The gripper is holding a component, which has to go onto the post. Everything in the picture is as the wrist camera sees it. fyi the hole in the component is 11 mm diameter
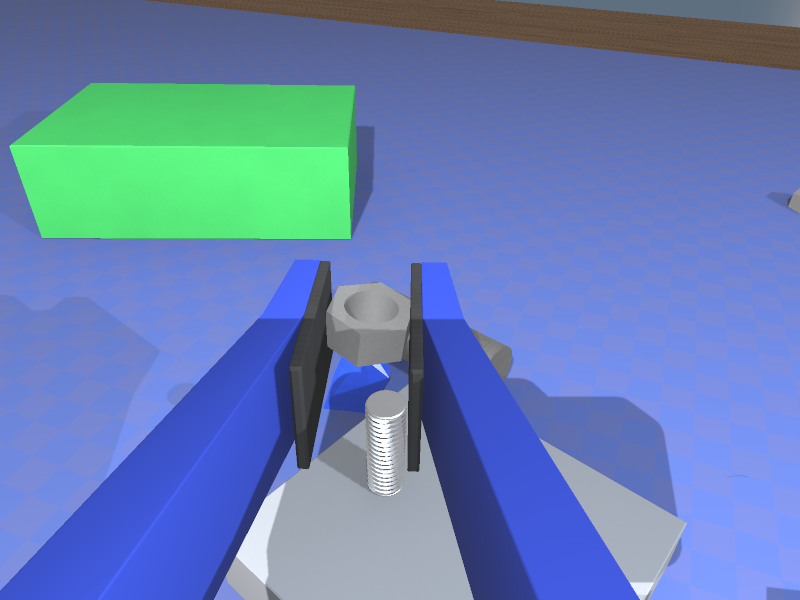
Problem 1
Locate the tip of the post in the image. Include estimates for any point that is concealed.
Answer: (386, 403)
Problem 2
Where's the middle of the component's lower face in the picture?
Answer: (367, 339)
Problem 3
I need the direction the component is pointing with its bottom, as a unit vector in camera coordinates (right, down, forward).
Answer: [-0.13, 0.81, 0.57]
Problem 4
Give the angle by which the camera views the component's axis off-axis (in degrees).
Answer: 51°
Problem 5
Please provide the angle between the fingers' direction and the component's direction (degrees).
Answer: 84°
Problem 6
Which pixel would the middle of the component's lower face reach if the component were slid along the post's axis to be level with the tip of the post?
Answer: (368, 418)
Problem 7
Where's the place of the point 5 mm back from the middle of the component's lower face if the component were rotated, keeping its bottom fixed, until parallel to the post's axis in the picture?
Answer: (367, 320)
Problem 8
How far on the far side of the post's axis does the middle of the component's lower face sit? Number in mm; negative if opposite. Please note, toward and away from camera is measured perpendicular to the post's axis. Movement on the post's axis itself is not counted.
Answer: -5
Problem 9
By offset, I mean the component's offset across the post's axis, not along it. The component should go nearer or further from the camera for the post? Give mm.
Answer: Further, 5 mm.
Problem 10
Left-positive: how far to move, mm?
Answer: -4 mm
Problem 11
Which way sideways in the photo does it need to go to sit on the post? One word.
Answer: right
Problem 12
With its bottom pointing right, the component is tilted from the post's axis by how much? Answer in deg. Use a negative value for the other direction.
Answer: -6
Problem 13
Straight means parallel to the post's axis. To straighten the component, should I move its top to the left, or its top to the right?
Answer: Top to the left
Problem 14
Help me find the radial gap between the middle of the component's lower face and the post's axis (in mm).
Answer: 6 mm
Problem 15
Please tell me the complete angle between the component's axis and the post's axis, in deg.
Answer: 6°
